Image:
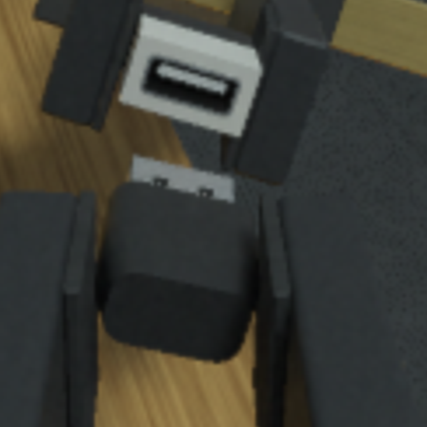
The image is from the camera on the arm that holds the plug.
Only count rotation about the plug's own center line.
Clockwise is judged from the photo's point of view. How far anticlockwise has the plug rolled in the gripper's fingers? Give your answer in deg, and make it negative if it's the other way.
-14
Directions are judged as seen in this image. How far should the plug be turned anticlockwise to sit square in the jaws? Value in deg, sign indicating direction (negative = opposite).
14
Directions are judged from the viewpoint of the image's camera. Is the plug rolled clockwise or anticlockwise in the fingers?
clockwise
